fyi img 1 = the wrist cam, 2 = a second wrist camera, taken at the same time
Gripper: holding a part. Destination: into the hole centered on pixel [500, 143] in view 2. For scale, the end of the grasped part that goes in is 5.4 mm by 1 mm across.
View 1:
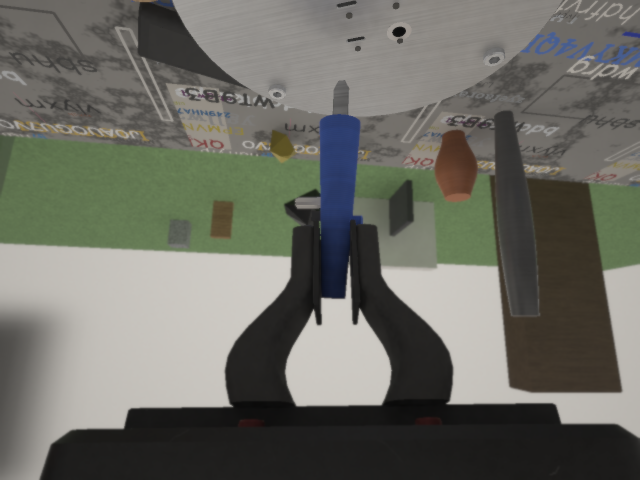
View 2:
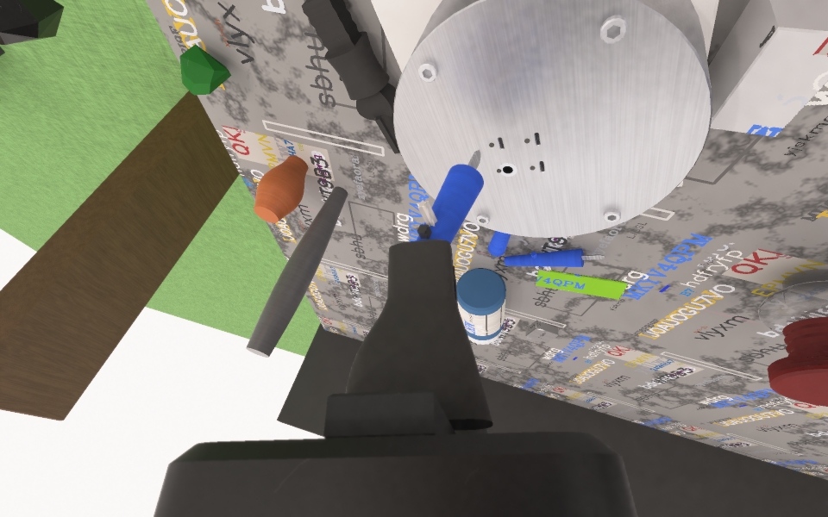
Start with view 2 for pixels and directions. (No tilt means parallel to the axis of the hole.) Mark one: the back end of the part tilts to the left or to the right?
left
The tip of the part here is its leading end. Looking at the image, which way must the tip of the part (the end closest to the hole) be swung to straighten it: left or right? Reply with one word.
left
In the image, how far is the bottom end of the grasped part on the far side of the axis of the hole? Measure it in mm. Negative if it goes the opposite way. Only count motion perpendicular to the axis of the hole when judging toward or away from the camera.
-3.1
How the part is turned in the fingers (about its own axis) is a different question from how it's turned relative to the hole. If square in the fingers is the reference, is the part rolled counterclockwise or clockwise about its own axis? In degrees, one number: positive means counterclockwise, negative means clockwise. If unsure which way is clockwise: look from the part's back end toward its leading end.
15
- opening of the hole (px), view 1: x=355, y=39
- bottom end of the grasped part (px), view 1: x=341, y=80
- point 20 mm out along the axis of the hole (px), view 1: x=355, y=93
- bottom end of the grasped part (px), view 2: x=479, y=152
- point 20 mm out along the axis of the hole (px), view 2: x=491, y=179
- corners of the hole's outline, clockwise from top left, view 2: x=497, y=138, x=501, y=137, x=504, y=149, x=500, y=149
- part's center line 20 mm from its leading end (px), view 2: x=460, y=188
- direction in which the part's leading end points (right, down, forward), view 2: [0.41, -0.78, 0.46]
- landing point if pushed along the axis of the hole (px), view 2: x=485, y=133
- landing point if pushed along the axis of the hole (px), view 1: x=342, y=53
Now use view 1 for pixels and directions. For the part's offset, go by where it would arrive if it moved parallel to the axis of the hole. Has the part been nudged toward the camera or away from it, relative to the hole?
Away from it
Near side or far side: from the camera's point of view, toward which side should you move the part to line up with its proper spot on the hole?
Near side
